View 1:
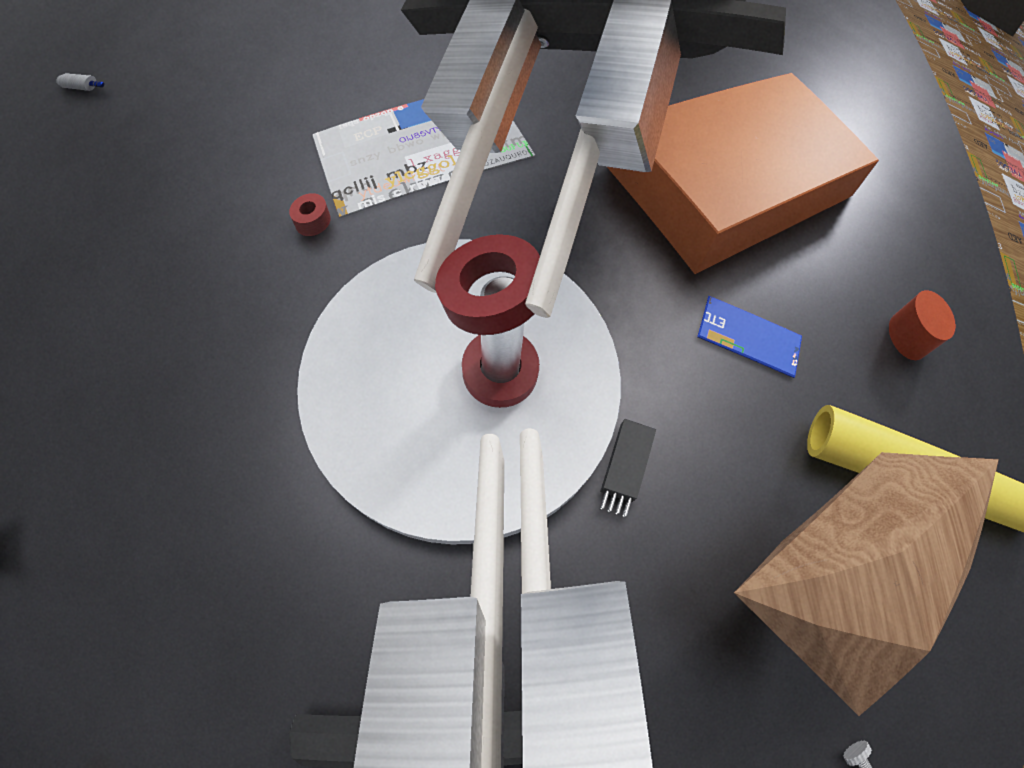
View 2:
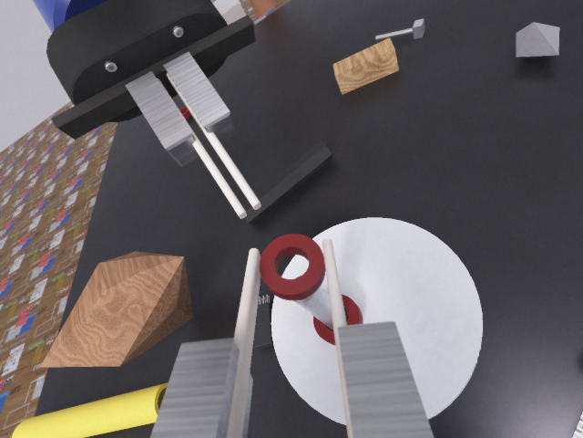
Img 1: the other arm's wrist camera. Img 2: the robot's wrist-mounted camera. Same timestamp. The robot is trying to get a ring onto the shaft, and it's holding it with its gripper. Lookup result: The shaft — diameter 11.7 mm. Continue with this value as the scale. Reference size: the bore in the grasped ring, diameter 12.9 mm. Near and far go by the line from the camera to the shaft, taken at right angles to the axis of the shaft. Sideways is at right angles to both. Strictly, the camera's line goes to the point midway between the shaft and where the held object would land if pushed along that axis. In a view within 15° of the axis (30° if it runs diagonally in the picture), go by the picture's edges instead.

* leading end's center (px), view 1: [494, 293]
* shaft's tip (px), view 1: [504, 294]
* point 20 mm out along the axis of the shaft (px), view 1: [506, 247]
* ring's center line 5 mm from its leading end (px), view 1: [489, 279]
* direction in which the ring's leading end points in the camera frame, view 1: [0.20, 0.51, 0.84]
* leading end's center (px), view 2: [294, 269]
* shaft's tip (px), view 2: [301, 288]
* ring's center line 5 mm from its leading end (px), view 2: [292, 264]
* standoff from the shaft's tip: 7 mm
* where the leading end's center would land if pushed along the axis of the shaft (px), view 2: [301, 277]
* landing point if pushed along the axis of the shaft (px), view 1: [494, 308]
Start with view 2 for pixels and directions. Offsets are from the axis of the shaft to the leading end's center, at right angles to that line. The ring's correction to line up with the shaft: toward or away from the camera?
Toward
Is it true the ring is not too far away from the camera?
No
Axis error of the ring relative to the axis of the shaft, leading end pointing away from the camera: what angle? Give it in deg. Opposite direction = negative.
+13.3
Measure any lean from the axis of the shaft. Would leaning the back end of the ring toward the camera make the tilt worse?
Yes
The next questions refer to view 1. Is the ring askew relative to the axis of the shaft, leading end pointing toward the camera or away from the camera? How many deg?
9.5° toward
